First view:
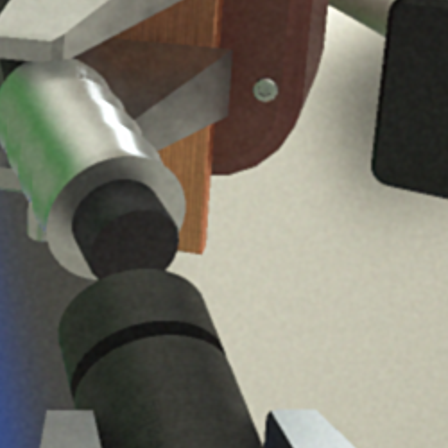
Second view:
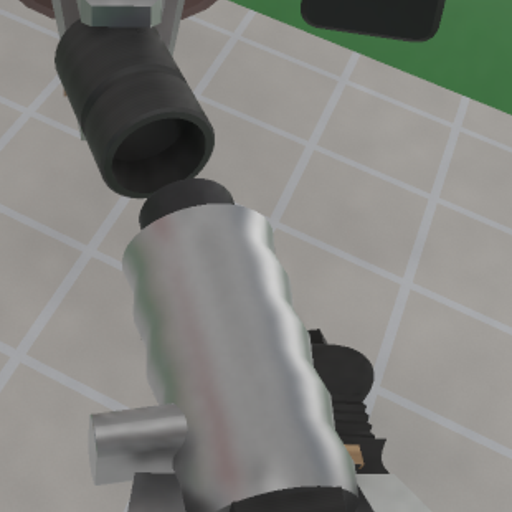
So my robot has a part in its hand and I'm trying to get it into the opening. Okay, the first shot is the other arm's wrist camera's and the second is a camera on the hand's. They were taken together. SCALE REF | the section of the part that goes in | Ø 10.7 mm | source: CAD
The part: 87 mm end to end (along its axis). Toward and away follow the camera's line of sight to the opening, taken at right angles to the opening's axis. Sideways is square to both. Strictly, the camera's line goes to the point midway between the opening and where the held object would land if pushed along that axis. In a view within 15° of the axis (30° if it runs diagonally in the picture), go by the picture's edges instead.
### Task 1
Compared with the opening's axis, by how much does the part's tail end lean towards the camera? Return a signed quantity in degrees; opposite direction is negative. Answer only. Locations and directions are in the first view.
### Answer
-5
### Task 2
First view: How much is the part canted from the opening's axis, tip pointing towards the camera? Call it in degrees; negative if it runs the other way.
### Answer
5
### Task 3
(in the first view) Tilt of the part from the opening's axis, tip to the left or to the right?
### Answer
right
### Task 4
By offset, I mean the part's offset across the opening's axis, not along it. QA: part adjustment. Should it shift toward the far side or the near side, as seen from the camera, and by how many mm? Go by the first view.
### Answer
Near side, 2.4 mm
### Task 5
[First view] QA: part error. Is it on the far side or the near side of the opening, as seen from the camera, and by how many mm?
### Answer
Far side, 2.4 mm
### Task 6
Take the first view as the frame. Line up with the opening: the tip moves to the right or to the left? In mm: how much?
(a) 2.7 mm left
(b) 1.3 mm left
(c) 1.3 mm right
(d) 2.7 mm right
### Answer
a
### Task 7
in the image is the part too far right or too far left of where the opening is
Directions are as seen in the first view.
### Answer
too far right
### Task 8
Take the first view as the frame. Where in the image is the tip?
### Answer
(134, 249)
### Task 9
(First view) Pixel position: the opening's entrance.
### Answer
(131, 322)
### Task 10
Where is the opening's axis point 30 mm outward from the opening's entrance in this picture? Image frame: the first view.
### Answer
(75, 146)
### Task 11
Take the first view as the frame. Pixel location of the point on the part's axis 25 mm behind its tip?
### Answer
(70, 143)
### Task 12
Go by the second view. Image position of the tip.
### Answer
(185, 208)
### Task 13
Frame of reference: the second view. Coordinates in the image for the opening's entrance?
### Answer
(159, 156)
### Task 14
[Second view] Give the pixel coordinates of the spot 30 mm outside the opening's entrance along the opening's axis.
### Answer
(255, 349)
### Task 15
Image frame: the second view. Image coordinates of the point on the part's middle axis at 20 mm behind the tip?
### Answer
(229, 364)
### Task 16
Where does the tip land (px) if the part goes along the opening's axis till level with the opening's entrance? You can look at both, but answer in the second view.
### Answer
(150, 138)
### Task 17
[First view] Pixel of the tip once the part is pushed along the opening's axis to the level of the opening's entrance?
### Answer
(162, 329)
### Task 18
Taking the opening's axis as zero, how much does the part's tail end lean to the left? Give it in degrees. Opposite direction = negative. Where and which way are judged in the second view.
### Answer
9
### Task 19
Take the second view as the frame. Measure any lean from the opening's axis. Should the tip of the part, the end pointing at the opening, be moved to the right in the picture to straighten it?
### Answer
No
